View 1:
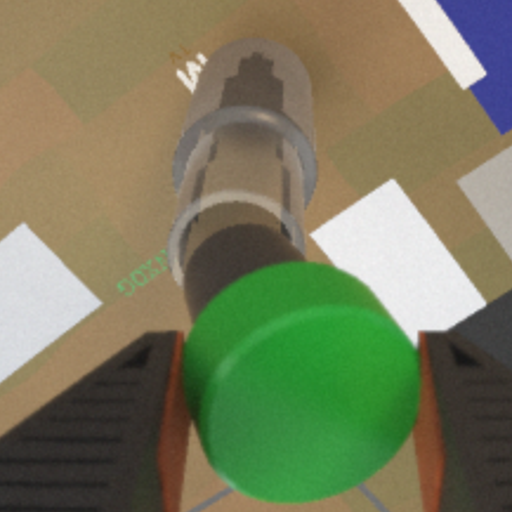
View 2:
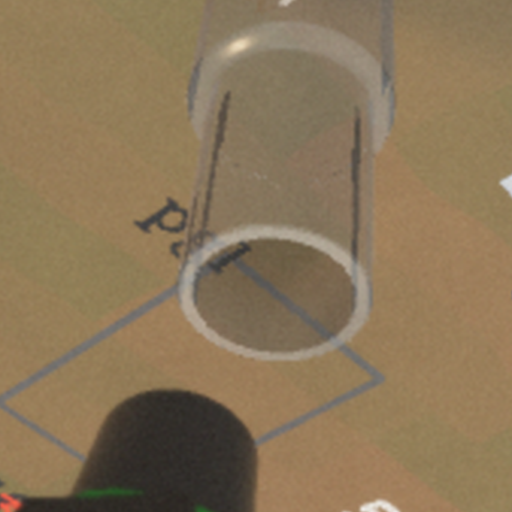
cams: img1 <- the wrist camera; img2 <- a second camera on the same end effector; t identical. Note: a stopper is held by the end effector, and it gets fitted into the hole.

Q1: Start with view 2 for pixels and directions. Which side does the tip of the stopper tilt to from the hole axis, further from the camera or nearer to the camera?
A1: Further

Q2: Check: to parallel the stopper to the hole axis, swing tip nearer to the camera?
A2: Yes

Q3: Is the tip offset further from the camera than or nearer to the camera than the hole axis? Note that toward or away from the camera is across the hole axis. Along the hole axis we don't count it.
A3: Nearer

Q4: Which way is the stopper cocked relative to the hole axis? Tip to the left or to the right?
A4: Right

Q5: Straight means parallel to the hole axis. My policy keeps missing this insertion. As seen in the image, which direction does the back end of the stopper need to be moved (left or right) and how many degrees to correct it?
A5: Right, 3.2 degrees
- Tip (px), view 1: (242, 279)
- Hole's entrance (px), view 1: (235, 254)
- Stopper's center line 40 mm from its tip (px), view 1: (316, 412)
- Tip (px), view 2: (176, 456)
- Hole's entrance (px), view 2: (274, 298)
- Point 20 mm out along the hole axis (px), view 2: (264, 409)
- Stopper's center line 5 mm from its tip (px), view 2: (170, 481)
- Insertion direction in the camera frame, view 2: [0.07, -0.72, 0.69]
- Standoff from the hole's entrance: 30 mm
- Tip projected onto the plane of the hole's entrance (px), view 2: (201, 285)
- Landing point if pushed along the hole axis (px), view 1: (248, 208)

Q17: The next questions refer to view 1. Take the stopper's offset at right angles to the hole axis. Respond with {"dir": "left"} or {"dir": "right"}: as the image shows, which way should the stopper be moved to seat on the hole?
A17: {"dir": "left"}
